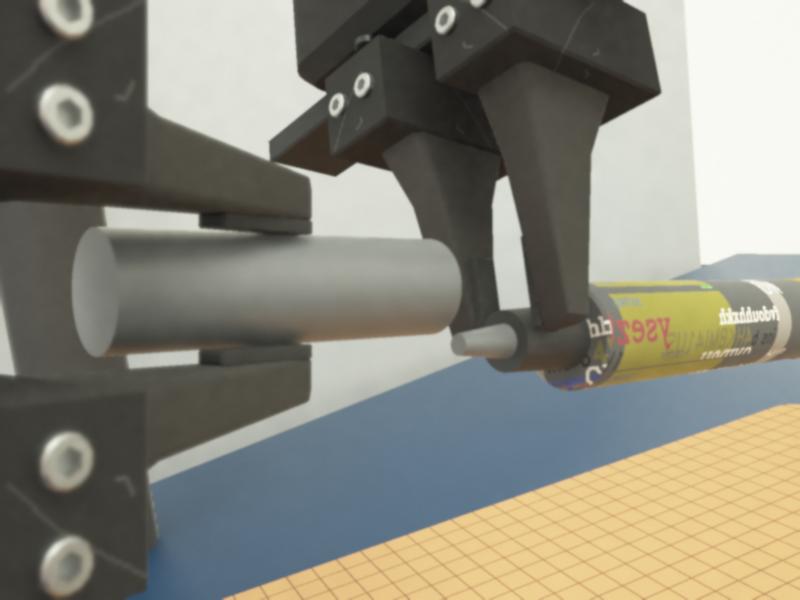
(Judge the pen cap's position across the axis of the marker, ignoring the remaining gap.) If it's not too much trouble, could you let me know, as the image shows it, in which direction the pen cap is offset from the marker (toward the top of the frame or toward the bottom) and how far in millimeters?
Toward the top of the frame, 9 mm
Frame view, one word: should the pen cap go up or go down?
down
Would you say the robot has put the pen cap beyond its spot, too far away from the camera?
Yes
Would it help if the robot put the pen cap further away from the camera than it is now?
No
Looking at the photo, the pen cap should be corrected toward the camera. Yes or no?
Yes
